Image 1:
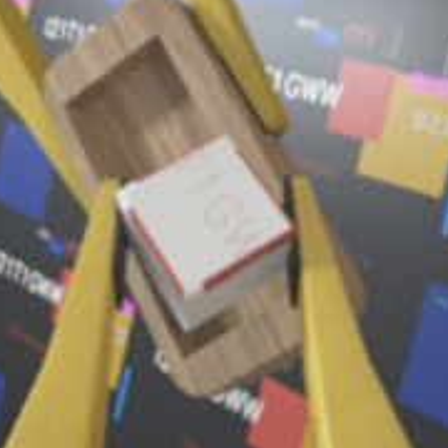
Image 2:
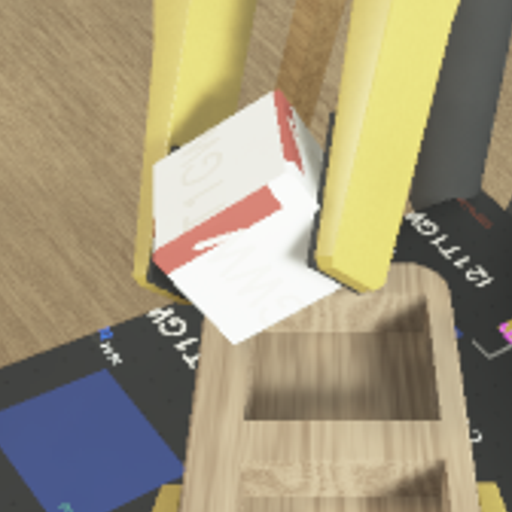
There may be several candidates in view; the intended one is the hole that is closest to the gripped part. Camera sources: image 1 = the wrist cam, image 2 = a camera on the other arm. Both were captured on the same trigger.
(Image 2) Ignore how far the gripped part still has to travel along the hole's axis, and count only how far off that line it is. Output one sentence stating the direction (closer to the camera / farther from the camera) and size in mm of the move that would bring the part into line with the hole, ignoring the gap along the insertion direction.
Move it 2.8 mm closer to the camera.

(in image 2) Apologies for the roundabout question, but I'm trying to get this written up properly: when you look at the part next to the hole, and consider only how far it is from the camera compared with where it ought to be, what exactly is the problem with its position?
It's too far from the camera

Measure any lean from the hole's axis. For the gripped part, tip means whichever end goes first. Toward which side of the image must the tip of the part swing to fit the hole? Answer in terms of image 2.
Left

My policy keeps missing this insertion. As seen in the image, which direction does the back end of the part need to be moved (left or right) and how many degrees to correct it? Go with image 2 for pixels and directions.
Right, 30 degrees

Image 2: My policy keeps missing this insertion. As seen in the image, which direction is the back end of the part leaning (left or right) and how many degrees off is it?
Left, 30 degrees

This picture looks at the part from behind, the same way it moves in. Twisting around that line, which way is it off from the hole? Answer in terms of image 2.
Counterclockwise.

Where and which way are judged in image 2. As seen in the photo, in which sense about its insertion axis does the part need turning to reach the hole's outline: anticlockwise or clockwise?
clockwise

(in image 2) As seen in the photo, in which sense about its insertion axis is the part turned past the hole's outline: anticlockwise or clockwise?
anticlockwise

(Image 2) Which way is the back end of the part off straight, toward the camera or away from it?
Toward the camera, by 4°.

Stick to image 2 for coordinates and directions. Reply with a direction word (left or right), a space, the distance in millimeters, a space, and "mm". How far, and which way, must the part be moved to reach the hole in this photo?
right 7.4 mm

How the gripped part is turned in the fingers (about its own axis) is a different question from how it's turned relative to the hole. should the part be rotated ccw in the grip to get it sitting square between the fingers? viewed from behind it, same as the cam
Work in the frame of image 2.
no

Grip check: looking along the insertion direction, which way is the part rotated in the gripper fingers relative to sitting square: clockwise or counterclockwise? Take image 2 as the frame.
Counterclockwise
